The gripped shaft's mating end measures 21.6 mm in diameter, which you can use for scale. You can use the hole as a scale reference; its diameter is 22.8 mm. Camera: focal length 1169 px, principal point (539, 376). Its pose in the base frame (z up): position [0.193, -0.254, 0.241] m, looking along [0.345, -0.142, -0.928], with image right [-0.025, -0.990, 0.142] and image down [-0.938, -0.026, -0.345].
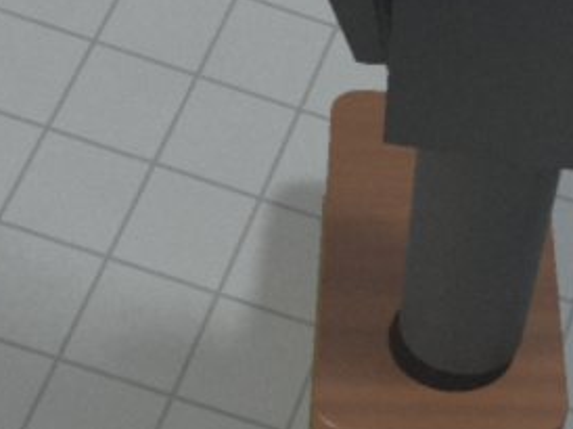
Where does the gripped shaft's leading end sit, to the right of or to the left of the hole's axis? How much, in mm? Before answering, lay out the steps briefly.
Tip at (460, 331), hole at (453, 339)
Gap along the axis ≈ 2.2 mm
Pushed straight in, it lands at (459, 339)
Its miss has a component of 6.5 px right
Scale that way ≈ 5.71 px/mm
Offset = 6.5 / 5.71 = 1.1 mm
So: 1.1 mm right
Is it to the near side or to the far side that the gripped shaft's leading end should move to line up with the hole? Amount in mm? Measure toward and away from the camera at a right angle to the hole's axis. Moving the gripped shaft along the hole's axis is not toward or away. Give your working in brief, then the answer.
Tip at (460, 331), hole at (453, 339)
Gap along the axis ≈ 2.2 mm
Pushed straight in, it lands at (459, 339)
Its miss has a component of 0.4 px to the far side
Scale that way ≈ 4.51 px/mm
Offset = 0.4 / 4.51 = 0.1 mm
So: 0.1 mm to the near side
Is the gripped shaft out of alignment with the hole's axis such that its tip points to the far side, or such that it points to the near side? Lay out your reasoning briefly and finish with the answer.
If it were straight, the gripped shaft would be seen about 38° from end-on
It's seen about 40° from end-on
Its tail end leans 40 - 38 = 2° to the far side, so its tip points to the near side
So: Near side
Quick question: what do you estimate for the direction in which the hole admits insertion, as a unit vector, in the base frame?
[-0.26, 0.00, -0.96]
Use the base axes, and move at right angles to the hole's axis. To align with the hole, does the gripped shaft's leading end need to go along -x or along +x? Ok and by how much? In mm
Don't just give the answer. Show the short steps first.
Move right ≈ -1.1 mm, along [-0.11, -0.99, 0.03]
Move to the far side ≈ -0.1 mm, along [0.96, -0.11, -0.26]
x: -1.1 × -0.11 + -0.1 × 0.96 = 0.0 mm
So: 0.0 mm
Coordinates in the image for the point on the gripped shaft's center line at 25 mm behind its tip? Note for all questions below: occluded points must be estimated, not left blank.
(477, 230)
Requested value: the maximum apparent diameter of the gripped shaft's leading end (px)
101
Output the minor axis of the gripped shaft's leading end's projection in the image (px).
77
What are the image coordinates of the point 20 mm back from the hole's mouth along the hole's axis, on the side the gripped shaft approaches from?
(461, 264)
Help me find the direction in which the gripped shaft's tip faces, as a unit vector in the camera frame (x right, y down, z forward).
[-0.16, 0.61, 0.78]
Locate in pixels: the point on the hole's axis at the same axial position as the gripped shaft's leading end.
(453, 331)
